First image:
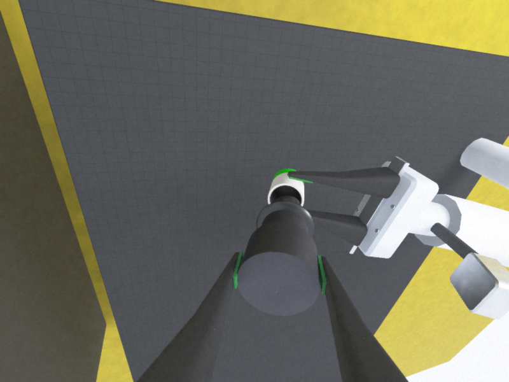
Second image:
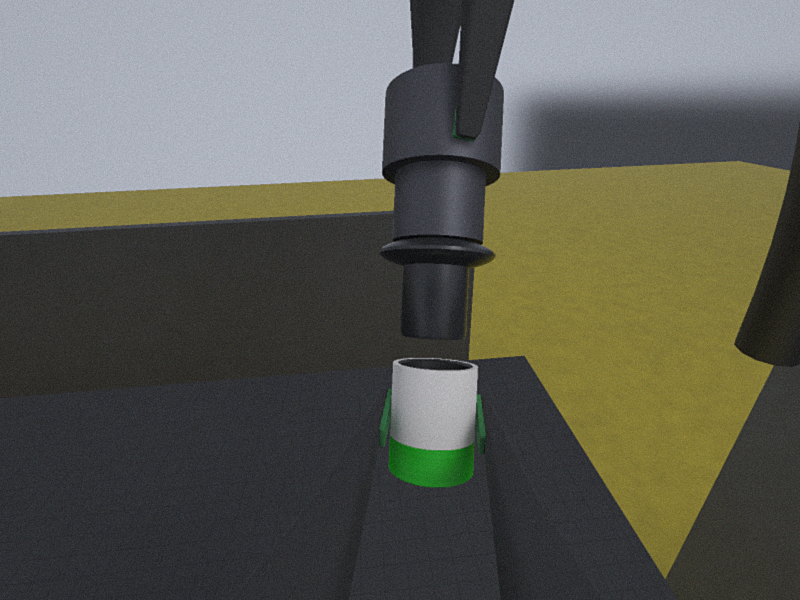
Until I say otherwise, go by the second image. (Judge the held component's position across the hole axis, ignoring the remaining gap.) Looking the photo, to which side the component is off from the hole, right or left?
Left
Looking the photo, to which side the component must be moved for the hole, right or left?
Right
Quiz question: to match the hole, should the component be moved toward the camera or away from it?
Away from it
